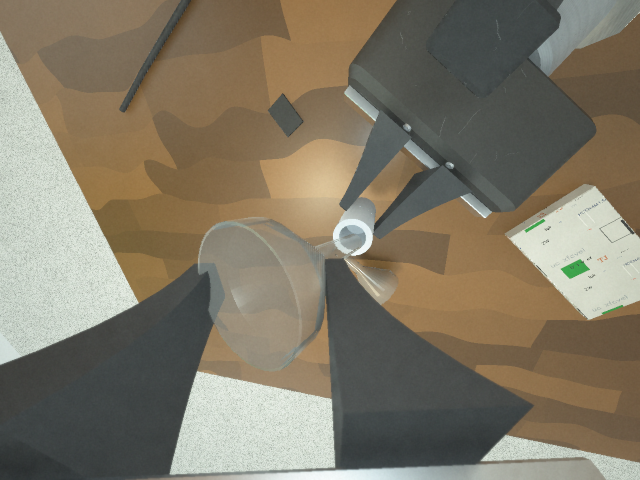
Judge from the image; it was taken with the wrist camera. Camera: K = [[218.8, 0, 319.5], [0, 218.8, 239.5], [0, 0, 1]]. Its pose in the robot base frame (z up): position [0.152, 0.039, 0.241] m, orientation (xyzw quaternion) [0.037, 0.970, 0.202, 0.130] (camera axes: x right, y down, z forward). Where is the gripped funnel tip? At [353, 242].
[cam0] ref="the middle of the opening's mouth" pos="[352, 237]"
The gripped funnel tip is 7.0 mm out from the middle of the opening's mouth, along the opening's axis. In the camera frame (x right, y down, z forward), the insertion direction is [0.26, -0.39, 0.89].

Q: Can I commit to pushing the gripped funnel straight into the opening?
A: Not yet. Tilt the gripped funnel's tail end 20 degrees to the right and 4 degrees further from the camera, pivoting on its tip. Move the gripped funnel 1.7 mm to the left. Then guide it straight in.

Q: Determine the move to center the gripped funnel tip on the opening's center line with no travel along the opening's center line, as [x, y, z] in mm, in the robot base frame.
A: [1.8, 0.0, 0.0]

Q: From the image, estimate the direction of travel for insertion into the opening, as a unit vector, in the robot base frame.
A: [-0.02, 0.02, -1.00]

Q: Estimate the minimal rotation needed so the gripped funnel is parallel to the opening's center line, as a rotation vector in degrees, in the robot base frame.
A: [-10, -18, 0]
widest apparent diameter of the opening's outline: 27 px
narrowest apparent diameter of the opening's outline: 25 px
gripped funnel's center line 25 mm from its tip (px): [331, 253]
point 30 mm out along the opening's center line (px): [344, 261]
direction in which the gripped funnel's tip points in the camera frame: [0.55, -0.20, 0.81]
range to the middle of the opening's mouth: 13.2 cm
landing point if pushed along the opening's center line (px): [355, 237]
